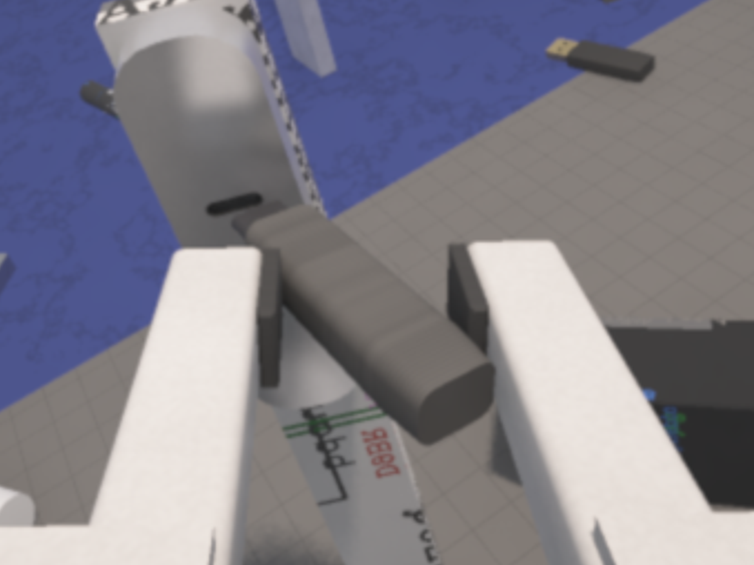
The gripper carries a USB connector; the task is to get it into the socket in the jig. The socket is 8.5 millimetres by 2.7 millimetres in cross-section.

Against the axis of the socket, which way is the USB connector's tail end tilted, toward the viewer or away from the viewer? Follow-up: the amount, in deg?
Toward, 9 deg
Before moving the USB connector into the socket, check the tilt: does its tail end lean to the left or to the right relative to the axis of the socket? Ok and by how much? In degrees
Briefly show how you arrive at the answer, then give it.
Leading end at (256,214)
30 mm back along its center line: (380,330)
If it were straight, that would be at (261,385)
The difference has a component of 119.9 px to the right
At about 8.83 px/mm, that's 119.9 / 8.83 = 13.6 mm
Its tail end leans asin(13.6 / 30) = 27° that way, so its leading end points to the left
So: Right, 27 deg
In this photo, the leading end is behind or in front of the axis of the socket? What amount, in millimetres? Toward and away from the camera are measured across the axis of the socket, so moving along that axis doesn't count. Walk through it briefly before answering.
Leading end at (256,214), socket at (234,204)
Gap along the axis ≈ 2.0 mm
Pushed straight in, it lands at (256,205)
Its miss has a component of 0.9 px away from the viewer
Scale that way ≈ 5.47 px/mm
Offset = 0.9 / 5.47 = 0.2 mm
So: Behind, 0.2 mm
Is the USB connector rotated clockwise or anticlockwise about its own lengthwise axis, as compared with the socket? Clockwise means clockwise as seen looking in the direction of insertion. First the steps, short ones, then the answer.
Across its leading end, its midline runs from (230,223) to (281,204)
Matched to the socket, that would run from (232,229) to (280,199)
So it's rolled about 14° clockwise
So: Clockwise
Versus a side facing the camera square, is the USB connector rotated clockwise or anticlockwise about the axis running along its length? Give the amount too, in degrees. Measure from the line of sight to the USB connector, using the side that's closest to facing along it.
Clockwise, 33 deg
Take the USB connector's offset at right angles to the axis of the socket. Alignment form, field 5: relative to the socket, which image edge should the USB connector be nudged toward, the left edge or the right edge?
Left edge
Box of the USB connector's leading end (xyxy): [230, 199, 281, 228]
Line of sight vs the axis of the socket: 39 deg
